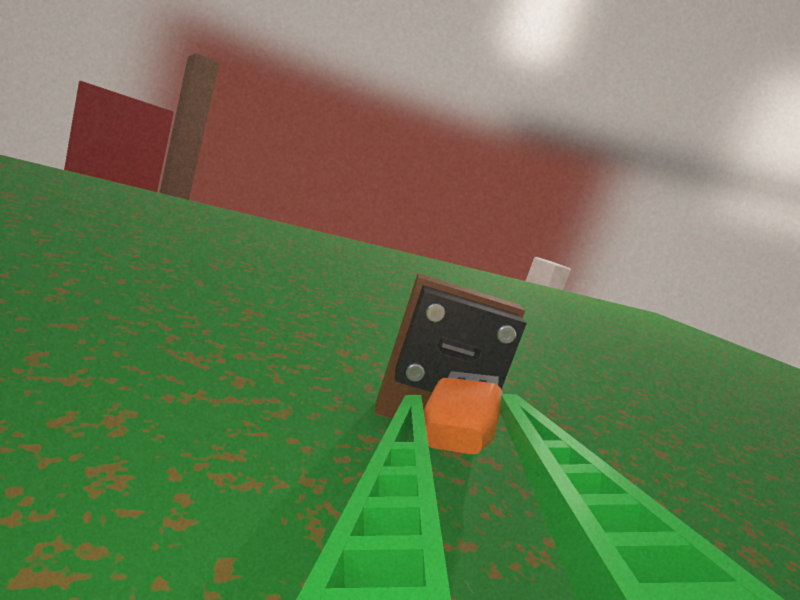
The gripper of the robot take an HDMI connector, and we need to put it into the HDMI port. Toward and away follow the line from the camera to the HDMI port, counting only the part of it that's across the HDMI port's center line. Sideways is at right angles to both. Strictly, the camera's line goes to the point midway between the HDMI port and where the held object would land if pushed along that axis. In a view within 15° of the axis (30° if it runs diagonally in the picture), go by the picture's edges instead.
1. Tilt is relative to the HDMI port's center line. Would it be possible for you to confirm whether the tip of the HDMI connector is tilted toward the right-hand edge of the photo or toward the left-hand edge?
It is tilted toward the right-hand edge.
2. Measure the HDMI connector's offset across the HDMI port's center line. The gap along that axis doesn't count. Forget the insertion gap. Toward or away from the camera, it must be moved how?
Toward the camera
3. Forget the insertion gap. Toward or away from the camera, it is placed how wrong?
Too far away from the camera
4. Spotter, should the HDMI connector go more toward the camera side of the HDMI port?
Yes
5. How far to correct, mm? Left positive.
1 mm
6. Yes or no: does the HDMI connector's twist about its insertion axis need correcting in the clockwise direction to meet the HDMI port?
Yes
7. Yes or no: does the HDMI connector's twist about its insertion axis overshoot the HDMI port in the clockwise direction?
No
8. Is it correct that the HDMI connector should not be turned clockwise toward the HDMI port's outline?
No
